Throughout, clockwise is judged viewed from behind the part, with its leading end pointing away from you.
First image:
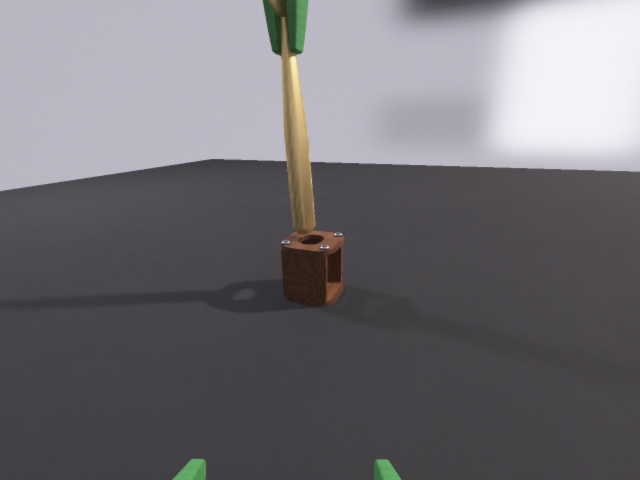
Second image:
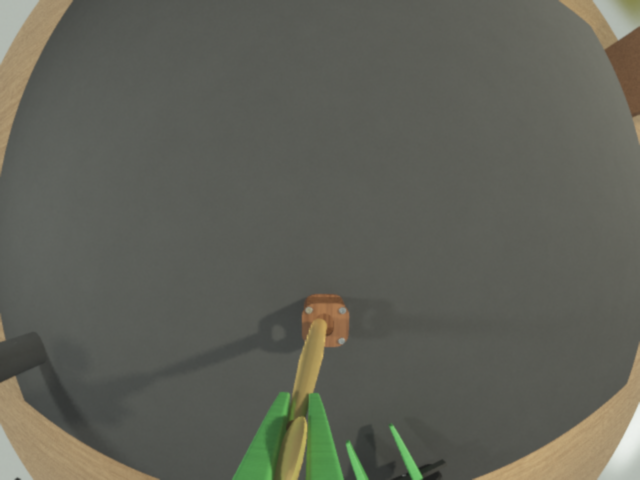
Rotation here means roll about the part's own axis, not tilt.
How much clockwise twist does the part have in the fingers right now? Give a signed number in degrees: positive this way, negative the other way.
22
